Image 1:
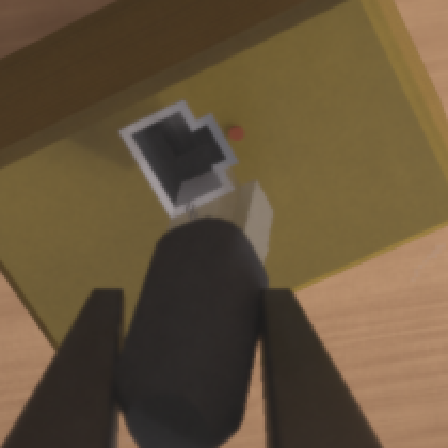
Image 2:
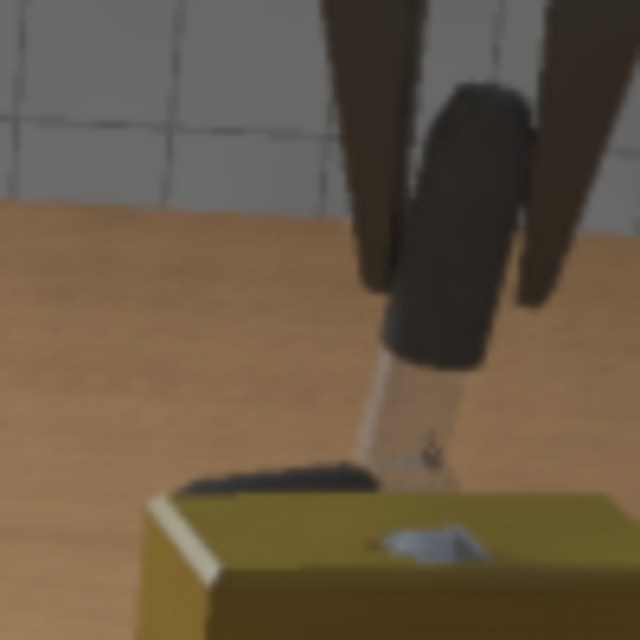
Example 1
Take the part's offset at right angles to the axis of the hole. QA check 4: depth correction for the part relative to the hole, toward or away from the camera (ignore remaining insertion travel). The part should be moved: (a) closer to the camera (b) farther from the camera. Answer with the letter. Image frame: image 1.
a
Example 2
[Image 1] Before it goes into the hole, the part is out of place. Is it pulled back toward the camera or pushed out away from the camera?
Pushed out
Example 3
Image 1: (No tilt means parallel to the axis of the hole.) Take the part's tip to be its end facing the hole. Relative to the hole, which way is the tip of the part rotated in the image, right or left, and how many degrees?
Right, 7.8 degrees
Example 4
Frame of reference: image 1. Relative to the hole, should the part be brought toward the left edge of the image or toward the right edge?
It should be brought toward the left edge.
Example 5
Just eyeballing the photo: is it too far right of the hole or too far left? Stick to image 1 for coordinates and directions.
It's too far right.
